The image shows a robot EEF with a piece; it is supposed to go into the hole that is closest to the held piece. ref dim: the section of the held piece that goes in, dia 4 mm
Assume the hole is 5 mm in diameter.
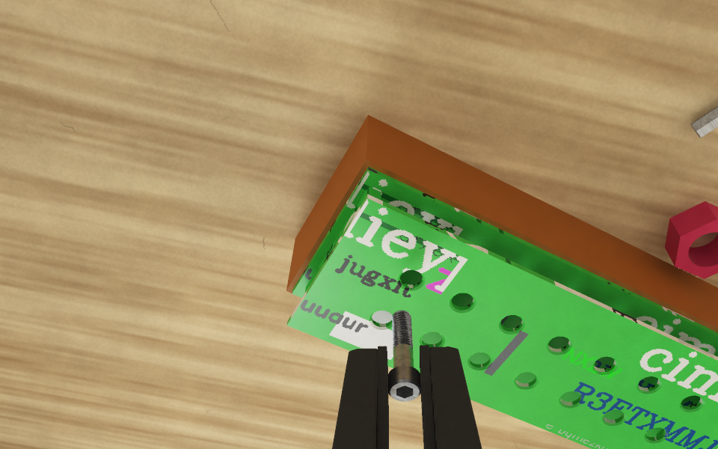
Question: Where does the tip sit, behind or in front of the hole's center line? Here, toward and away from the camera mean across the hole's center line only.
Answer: Behind
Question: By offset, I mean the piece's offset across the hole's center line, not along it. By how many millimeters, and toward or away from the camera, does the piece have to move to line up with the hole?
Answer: 1.5 mm toward the camera.
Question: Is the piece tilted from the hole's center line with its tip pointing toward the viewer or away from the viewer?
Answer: Toward
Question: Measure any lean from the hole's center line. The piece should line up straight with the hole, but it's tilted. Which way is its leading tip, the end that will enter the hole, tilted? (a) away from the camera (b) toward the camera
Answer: b
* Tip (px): x=401, y=316
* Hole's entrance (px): x=411, y=280
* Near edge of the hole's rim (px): x=411, y=271
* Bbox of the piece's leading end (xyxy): [392, 309, 411, 323]
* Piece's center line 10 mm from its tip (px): x=403, y=352
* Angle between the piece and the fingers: 3°
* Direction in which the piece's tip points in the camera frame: [0.02, -0.60, 0.80]
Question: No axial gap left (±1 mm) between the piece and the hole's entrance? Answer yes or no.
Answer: No
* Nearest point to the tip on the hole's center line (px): x=412, y=310
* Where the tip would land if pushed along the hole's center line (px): x=400, y=286
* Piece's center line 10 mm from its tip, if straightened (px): x=402, y=350
